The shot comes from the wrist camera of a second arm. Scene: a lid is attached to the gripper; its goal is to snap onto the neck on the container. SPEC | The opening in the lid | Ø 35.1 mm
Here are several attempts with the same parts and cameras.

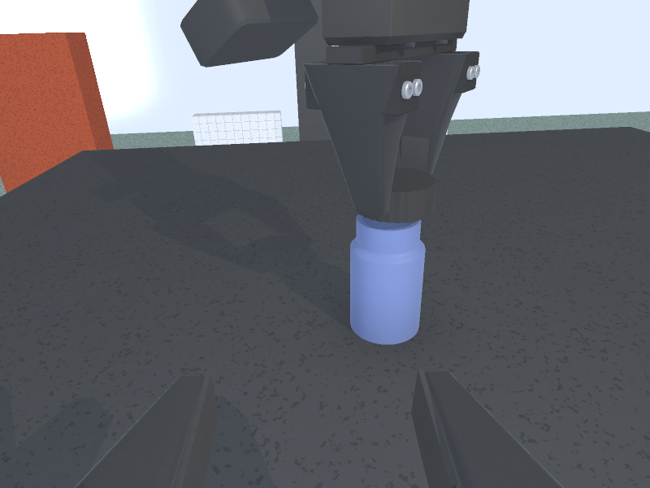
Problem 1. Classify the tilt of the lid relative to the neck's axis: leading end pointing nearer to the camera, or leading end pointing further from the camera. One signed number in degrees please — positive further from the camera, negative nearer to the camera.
0
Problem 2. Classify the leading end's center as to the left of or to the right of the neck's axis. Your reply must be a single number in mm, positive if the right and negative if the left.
2.6
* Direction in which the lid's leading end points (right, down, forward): [0.03, 0.90, 0.44]
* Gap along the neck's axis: 6.0 mm

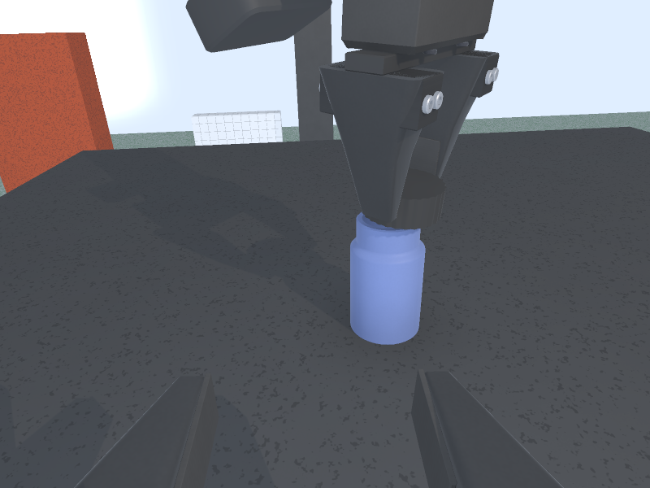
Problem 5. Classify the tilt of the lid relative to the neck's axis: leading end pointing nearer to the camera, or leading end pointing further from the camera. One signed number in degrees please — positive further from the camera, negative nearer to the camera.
4
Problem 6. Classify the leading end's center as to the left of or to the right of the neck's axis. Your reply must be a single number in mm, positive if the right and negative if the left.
5.9
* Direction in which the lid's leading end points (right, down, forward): [-0.02, 0.86, 0.51]
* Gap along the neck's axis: 5.9 mm

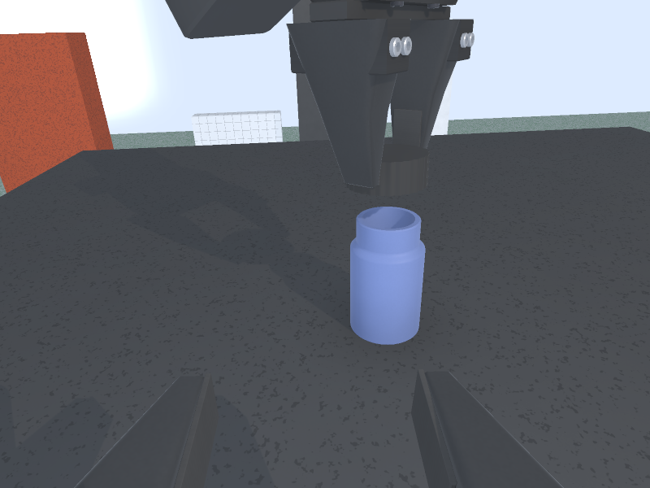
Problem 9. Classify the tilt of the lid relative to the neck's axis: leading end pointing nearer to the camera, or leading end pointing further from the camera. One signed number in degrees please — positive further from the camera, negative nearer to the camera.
-2
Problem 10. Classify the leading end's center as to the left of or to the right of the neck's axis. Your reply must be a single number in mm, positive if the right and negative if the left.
-1.8
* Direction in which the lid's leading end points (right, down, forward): [0.04, 0.91, 0.41]
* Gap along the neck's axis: 19.9 mm

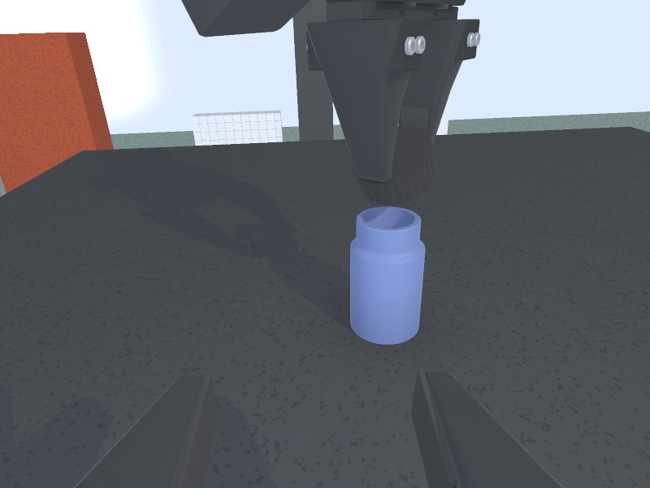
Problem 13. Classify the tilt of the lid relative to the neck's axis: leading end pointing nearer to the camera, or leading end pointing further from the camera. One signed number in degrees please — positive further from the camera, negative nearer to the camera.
29
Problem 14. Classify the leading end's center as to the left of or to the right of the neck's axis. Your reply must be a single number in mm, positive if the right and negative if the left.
3.4
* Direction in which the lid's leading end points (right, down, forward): [0.32, 0.57, 0.76]
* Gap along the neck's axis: 20.9 mm

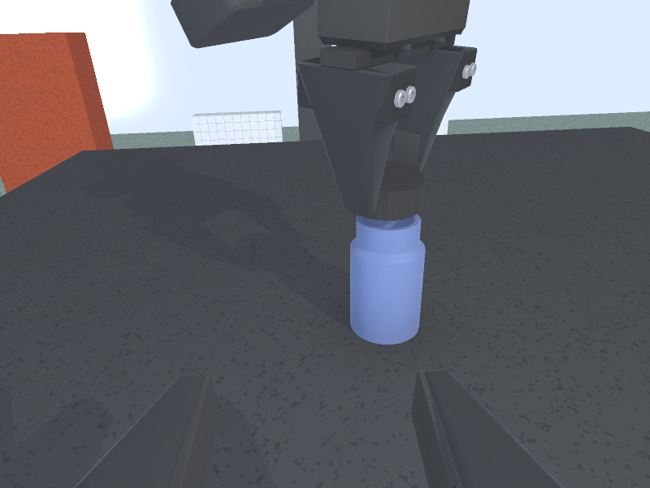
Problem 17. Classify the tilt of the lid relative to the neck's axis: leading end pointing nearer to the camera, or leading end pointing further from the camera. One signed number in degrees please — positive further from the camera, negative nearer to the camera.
5
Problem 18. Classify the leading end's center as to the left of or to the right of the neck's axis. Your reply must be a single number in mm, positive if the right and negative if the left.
-3.5
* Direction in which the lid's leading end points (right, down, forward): [-0.02, 0.85, 0.52]
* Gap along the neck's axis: 7.7 mm

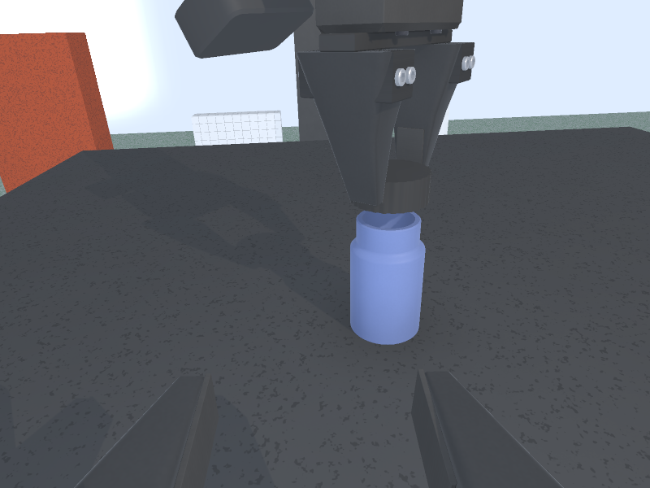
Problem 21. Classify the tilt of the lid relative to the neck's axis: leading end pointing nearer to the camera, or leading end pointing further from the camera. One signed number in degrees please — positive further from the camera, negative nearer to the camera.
0
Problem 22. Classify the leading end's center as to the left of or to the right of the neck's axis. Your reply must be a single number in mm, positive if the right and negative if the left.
0.0
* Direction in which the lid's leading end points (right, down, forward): [0.03, 0.90, 0.44]
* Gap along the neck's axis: 10.2 mm

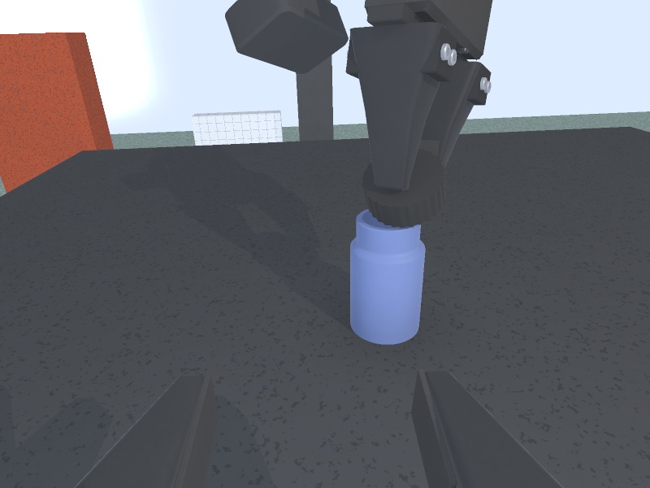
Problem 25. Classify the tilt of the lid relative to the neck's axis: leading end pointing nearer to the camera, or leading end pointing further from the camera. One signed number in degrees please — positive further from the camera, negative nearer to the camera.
28
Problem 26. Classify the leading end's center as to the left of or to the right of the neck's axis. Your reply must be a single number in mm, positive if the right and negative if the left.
8.3
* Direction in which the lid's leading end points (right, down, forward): [0.26, 0.59, 0.76]
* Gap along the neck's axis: 10.5 mm

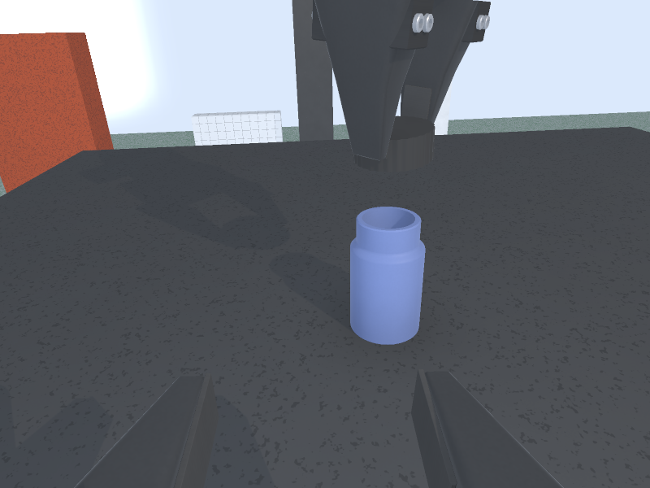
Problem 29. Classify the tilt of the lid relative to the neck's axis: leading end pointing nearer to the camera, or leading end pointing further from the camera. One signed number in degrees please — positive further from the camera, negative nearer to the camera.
5
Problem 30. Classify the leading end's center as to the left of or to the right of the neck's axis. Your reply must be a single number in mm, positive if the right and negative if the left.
1.1
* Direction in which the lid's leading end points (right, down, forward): [0.09, 0.85, 0.51]
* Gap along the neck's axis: 29.4 mm
